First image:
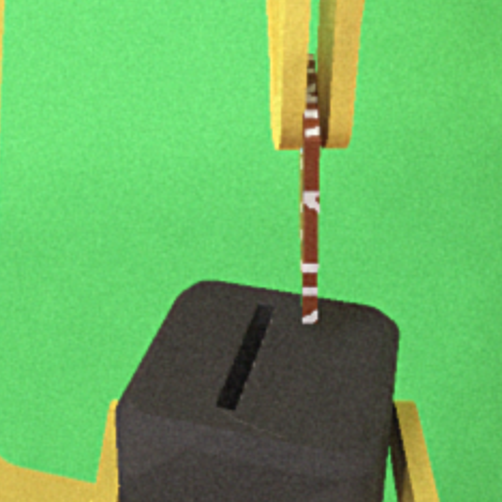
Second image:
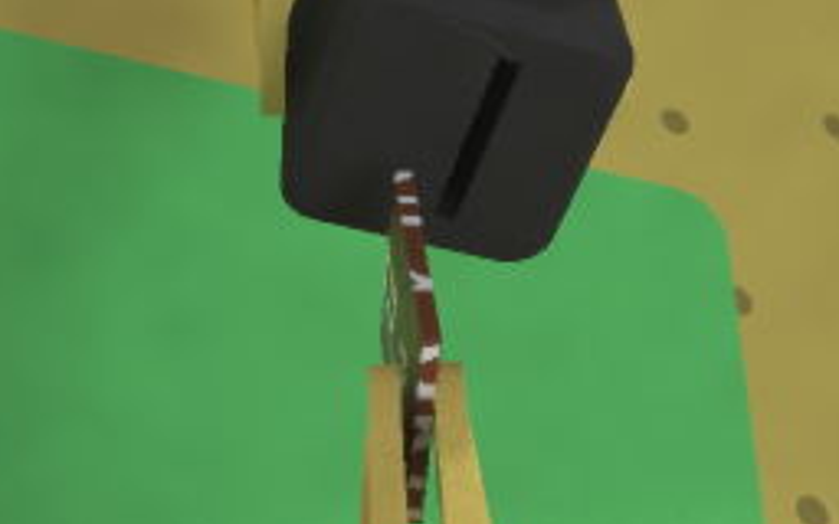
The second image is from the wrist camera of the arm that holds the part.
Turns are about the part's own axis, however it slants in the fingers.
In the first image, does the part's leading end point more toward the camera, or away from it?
Away
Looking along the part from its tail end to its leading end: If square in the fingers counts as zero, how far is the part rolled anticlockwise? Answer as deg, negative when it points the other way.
-6.5
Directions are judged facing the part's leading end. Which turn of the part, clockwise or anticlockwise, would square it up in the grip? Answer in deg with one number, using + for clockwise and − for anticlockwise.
6.5
